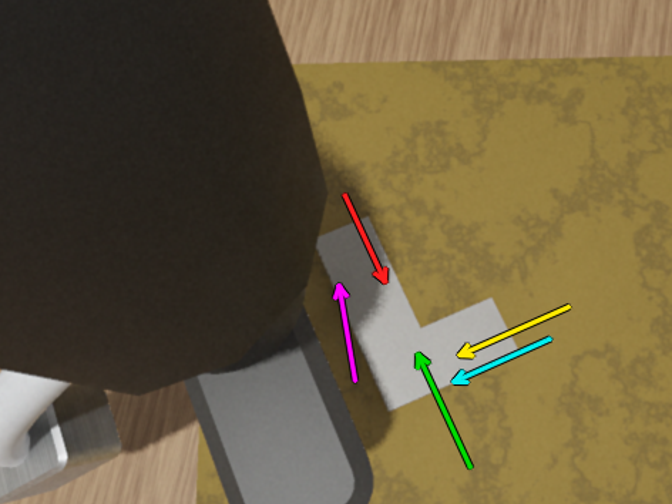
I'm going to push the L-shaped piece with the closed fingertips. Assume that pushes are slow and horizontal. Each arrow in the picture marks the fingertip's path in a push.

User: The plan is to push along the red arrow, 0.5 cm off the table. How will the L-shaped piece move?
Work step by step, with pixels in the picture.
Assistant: The push goes from [344, 195] to [384, 281].
In the picture, it goes mostly down.
The center of mass is at [404, 321].
The push's line passes through the center of mass.
Pushing down, through the center of mass, slides it with almost no turn.
Answer: It slides along with almost no turn.
